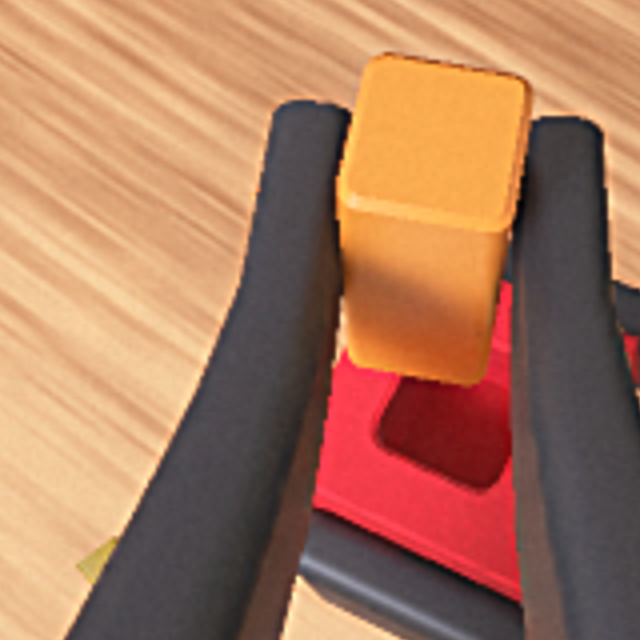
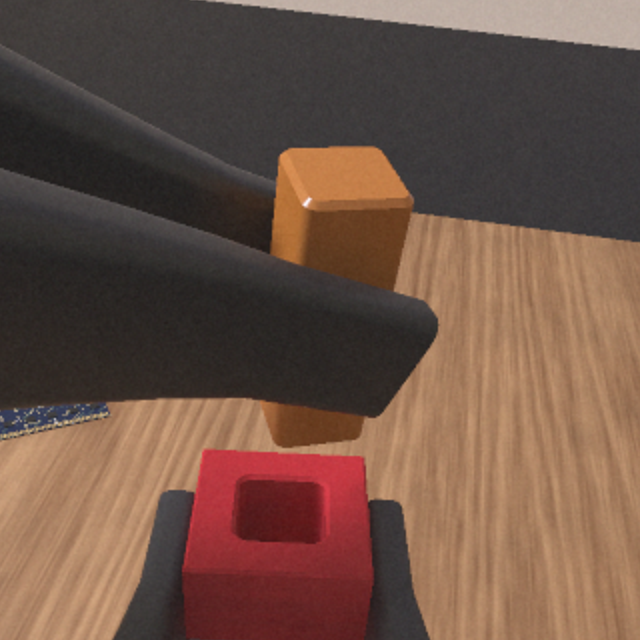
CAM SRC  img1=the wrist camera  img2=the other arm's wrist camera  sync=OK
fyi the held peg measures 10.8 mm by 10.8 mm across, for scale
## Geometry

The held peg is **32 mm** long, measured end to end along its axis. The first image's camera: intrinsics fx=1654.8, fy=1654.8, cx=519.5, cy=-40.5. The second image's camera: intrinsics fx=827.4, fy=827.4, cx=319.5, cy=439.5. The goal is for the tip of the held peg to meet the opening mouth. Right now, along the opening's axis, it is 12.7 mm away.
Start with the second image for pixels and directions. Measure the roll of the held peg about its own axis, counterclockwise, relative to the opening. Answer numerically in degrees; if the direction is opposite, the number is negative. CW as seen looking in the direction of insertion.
16
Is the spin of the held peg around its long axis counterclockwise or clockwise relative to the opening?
Counterclockwise
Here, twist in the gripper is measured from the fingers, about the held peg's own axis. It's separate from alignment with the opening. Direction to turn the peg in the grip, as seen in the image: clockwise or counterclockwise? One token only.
counterclockwise
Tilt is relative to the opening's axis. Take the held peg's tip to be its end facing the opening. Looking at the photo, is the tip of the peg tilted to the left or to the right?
To the left.
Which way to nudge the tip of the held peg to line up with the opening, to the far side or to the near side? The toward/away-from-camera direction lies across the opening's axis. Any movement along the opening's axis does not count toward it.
Near side
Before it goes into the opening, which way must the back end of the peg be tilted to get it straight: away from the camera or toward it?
The back end must be tilted 7° away from the camera.
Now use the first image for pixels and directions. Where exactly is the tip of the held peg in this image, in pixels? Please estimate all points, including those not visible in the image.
(426, 310)
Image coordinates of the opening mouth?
(459, 403)
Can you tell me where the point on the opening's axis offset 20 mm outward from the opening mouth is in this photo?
(434, 325)
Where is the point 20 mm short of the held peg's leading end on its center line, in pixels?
(433, 210)
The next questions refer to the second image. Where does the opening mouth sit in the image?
(281, 507)
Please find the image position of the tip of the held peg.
(308, 415)
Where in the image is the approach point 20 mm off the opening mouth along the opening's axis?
(287, 378)
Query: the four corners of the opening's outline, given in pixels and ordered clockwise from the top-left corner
(240, 475), (325, 479), (326, 541), (233, 537)
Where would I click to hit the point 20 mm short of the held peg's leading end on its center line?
(329, 277)
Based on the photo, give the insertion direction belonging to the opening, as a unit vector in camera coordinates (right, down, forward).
[-0.06, 0.77, 0.63]
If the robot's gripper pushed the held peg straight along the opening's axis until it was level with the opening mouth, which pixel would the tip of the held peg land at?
(302, 492)
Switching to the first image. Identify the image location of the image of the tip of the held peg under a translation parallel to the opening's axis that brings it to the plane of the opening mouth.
(443, 361)
